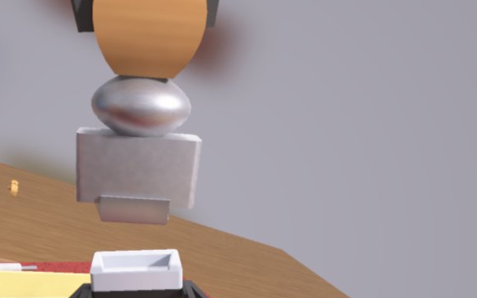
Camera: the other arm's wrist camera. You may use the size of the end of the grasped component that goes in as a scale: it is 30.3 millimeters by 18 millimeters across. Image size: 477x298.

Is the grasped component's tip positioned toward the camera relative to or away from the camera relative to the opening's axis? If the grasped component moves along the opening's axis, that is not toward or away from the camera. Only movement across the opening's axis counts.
toward
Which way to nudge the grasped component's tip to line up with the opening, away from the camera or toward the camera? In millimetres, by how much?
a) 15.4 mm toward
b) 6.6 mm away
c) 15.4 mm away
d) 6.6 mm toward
b
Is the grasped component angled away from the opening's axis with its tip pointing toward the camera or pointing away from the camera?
away
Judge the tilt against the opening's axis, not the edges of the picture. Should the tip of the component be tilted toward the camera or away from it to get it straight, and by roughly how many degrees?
Toward the camera, 3°
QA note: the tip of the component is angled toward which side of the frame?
Left
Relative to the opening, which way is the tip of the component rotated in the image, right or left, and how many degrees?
Left, 6 degrees
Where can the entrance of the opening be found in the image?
(135, 260)
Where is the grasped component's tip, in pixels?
(133, 215)
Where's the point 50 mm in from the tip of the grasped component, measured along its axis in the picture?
(143, 74)
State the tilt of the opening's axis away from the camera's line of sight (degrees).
67°
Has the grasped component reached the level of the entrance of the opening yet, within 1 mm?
no
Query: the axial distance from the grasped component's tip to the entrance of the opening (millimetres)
21.5 mm
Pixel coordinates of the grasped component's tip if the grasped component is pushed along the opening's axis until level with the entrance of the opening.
(135, 267)
